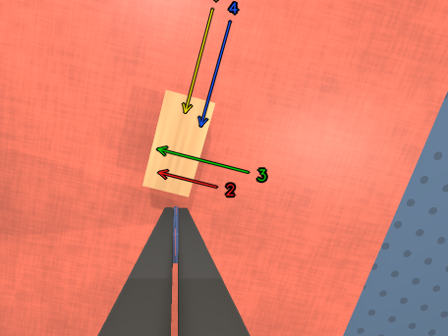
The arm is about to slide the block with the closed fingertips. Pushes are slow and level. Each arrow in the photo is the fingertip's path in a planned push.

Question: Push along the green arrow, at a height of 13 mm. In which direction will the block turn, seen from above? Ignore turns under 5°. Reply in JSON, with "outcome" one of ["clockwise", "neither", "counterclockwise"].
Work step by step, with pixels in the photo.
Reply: The push goes from (248, 172) to (158, 149).
In the photo, it goes mostly left.
The center of mass is at (177, 142).
The push's line passes below the center of mass.
Pushing left, below the center of mass, turns it clockwise.
Answer: {"outcome": "clockwise"}
